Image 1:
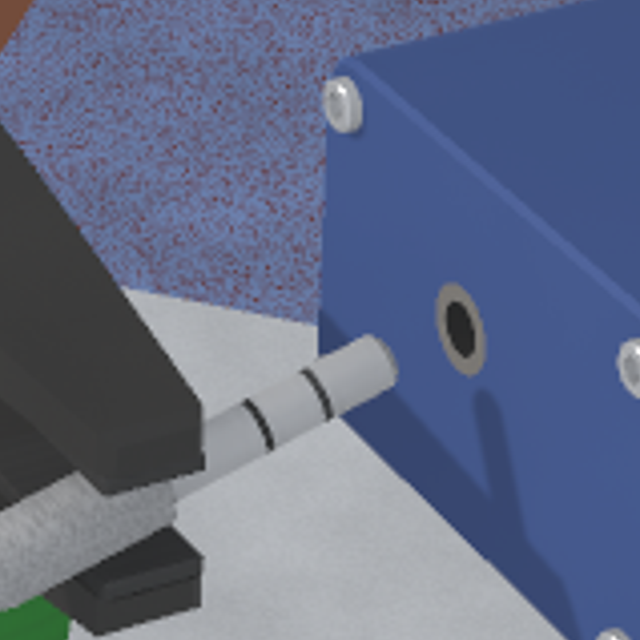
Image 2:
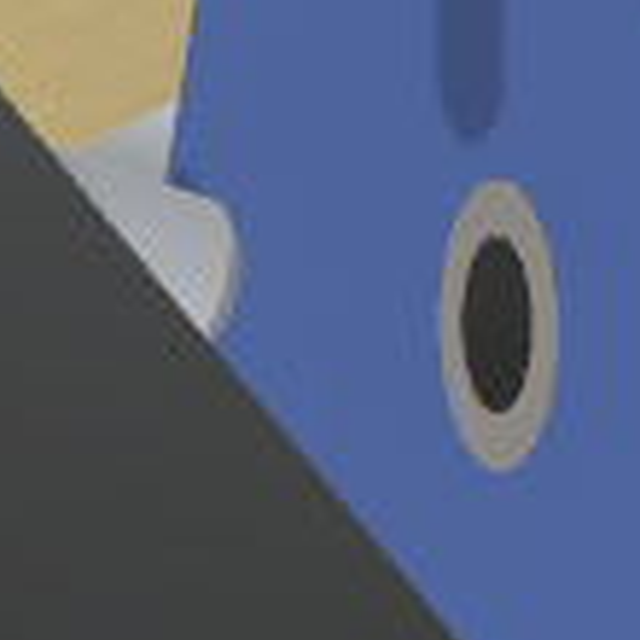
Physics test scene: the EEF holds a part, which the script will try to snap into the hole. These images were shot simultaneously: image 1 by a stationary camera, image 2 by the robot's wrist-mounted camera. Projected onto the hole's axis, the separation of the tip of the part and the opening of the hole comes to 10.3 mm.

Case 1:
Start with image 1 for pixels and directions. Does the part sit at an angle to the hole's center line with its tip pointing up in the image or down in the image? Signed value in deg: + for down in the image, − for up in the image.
-13
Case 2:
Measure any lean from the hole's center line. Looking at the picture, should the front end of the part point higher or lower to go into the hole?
lower
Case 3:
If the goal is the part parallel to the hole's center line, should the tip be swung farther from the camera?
yes
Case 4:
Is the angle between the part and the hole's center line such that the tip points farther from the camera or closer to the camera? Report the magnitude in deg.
10° closer
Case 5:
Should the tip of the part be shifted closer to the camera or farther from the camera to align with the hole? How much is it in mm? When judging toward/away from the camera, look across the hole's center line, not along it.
1 mm farther
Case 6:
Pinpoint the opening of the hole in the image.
[460, 329]
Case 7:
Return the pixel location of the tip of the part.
[387, 356]
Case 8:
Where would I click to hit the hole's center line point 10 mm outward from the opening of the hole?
[383, 350]
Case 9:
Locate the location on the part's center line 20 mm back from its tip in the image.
[232, 439]
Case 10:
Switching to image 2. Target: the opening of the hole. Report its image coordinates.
[496, 323]
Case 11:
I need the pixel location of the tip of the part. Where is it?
[212, 289]
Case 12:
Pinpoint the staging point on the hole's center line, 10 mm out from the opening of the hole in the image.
[227, 307]
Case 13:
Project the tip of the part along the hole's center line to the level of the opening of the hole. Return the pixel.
[484, 306]
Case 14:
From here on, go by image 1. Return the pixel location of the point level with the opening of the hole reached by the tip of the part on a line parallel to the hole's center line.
[466, 335]
